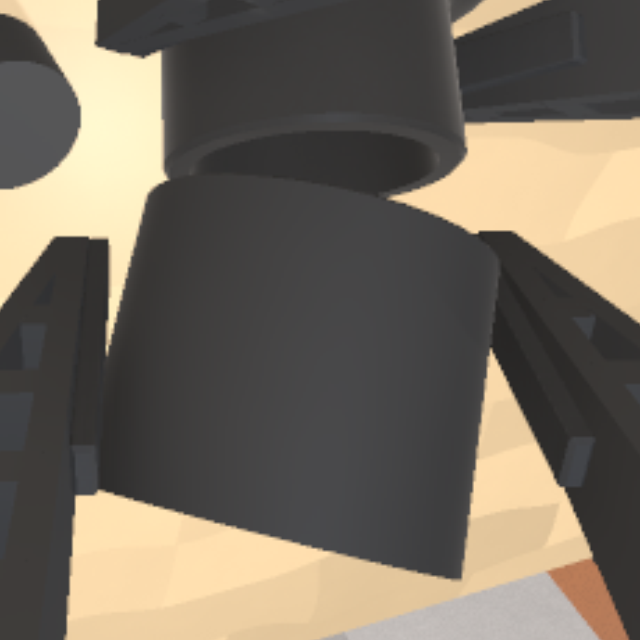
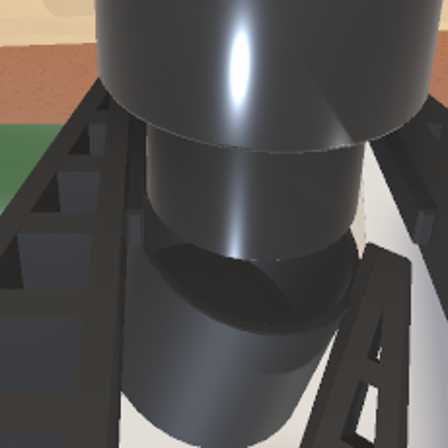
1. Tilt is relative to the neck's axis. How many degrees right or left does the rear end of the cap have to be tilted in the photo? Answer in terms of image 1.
14° right.

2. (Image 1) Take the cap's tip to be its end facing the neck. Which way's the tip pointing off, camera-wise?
Away from the camera.

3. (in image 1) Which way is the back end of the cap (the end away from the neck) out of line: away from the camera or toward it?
Toward it
